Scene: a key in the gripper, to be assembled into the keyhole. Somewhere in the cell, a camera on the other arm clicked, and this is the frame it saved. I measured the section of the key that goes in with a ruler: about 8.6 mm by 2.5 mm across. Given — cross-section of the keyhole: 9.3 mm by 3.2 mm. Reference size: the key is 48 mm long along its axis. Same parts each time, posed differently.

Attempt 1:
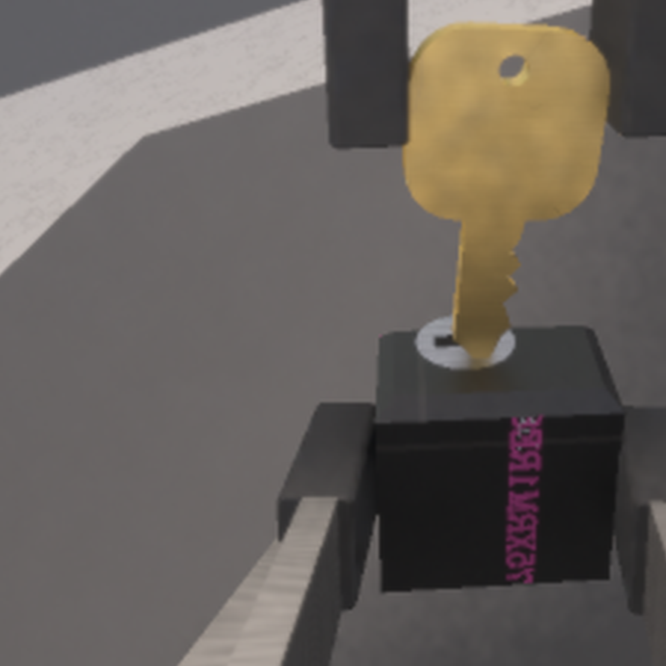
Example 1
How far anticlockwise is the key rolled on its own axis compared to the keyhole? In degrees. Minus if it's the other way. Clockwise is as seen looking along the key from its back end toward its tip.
+5

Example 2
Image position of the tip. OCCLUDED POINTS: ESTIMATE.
[480, 352]

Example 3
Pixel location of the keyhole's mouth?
[465, 340]

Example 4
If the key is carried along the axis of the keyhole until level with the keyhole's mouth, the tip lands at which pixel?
[480, 354]

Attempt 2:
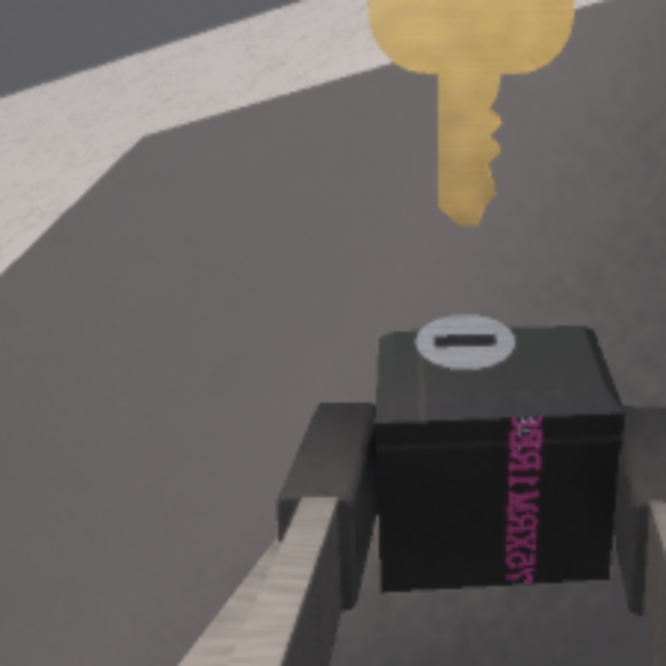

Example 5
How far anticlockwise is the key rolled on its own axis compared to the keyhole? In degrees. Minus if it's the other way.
-3

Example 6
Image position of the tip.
[468, 222]

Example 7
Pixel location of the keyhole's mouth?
[465, 340]

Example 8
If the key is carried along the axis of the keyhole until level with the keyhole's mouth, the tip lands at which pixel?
[467, 340]

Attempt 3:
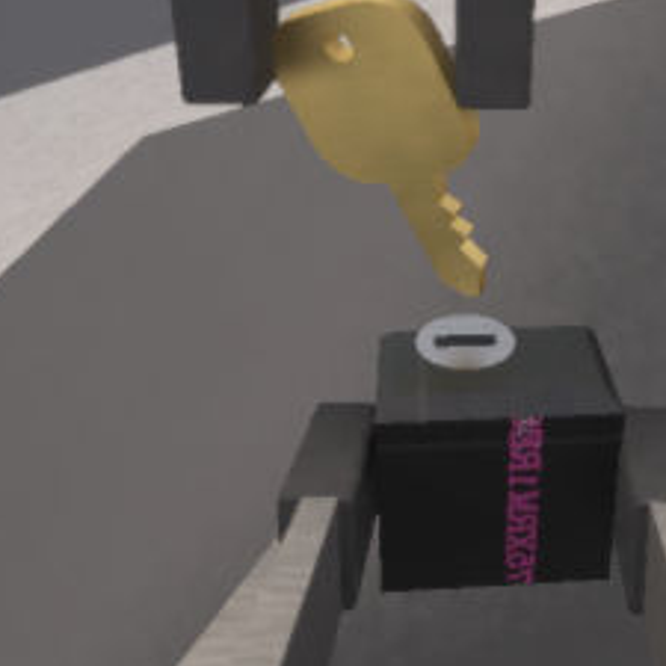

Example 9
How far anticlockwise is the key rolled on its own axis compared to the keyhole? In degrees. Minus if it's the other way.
-31

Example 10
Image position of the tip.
[476, 289]

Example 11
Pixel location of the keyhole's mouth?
[465, 340]

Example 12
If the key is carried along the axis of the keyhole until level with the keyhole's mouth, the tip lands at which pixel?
[475, 326]

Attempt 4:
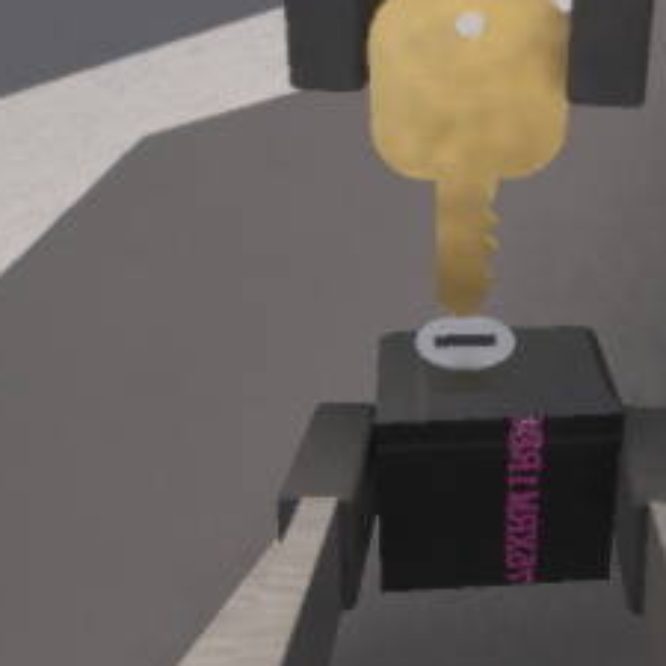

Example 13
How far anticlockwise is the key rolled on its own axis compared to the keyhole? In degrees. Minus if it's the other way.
0

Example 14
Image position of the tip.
[466, 312]

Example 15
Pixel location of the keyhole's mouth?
[465, 340]

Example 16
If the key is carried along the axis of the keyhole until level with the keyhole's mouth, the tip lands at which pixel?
[465, 340]

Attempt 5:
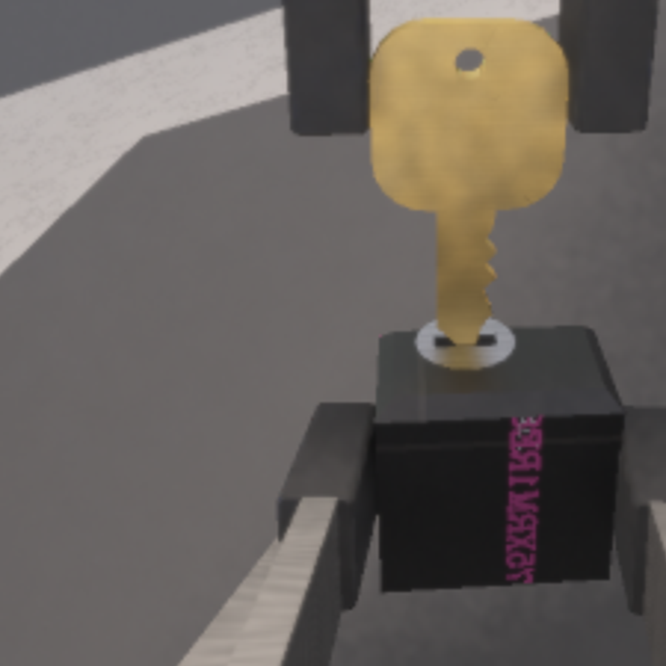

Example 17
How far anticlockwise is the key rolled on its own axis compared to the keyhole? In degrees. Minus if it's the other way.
0

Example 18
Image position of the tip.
[465, 339]

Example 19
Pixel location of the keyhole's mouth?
[465, 340]

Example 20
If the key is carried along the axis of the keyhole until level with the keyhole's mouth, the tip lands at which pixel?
[465, 340]

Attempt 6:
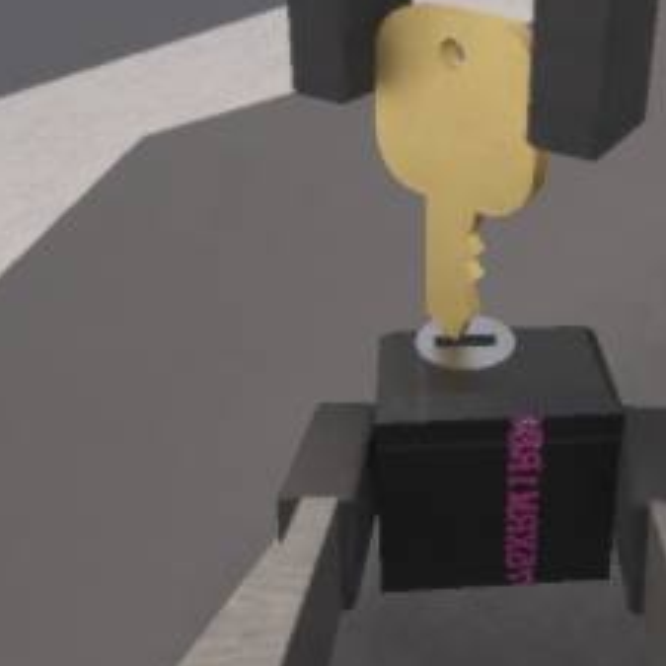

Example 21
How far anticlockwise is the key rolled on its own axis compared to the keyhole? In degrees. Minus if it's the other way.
-40

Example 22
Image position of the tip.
[454, 332]

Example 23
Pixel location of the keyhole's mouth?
[465, 340]

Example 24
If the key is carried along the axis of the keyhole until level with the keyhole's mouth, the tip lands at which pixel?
[454, 342]

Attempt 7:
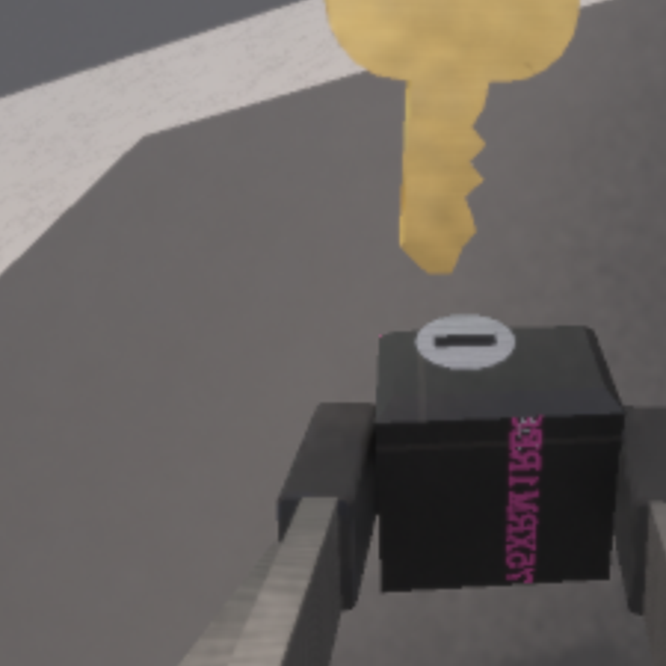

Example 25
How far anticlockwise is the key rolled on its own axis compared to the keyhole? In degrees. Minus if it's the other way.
+10

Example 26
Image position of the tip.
[437, 269]

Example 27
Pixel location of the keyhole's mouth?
[465, 340]

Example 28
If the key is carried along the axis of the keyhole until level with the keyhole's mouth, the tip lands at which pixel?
[438, 447]

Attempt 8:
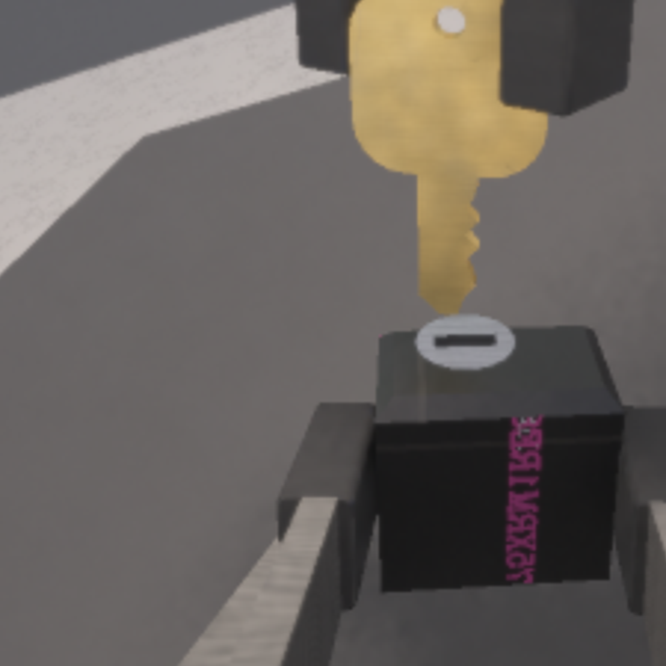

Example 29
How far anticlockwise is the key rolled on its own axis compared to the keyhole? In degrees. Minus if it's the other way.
-11

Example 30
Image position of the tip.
[449, 310]

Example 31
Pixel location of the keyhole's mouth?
[465, 340]

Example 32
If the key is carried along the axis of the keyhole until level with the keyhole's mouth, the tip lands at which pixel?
[449, 341]
